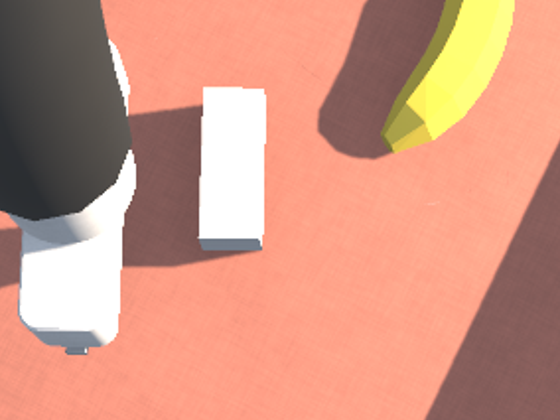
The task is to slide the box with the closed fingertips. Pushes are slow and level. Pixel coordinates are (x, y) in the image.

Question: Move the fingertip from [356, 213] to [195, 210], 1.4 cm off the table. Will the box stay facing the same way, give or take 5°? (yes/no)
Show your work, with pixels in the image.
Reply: In the image, it goes mostly left.
The center of mass is at [233, 169].
The push's line passes below the center of mass.
Pushing left, below the center of mass, turns it clockwise.
Answer: no
